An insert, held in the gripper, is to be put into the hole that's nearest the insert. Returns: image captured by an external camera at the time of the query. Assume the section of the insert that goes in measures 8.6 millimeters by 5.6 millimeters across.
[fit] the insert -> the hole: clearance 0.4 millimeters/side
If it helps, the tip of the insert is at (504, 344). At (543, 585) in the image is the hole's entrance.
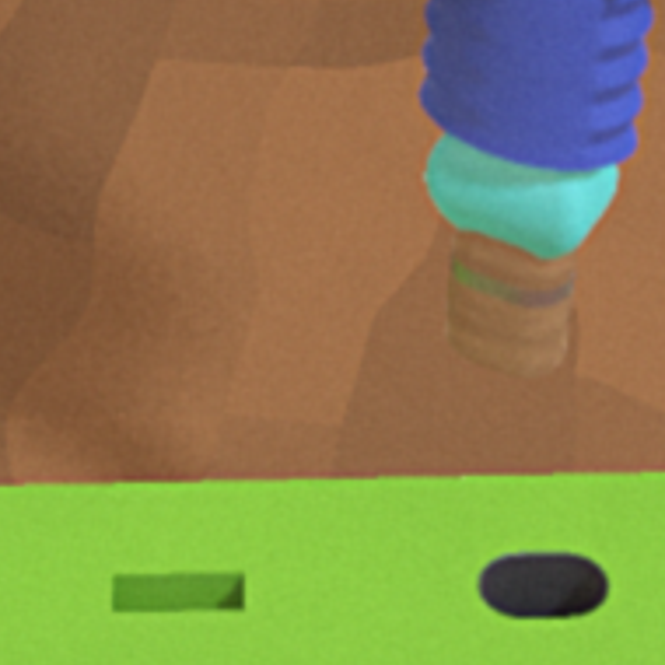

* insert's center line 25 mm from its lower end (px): (532, 56)
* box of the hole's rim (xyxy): [479, 553, 607, 617]
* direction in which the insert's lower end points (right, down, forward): [-0.02, 0.73, 0.69]
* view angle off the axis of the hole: 43°
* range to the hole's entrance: 23.1 cm
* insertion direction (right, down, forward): [0.02, 0.73, 0.68]
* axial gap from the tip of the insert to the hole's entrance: 24.0 mm
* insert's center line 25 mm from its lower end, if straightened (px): (516, 54)
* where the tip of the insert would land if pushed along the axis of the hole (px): (495, 583)
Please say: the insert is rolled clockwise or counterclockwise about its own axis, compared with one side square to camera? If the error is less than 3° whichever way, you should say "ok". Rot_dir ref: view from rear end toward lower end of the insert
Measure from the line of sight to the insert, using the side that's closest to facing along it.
clockwise
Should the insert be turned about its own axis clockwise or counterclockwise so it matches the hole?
counterclockwise
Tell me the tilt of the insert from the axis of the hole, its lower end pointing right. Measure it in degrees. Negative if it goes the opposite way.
-2
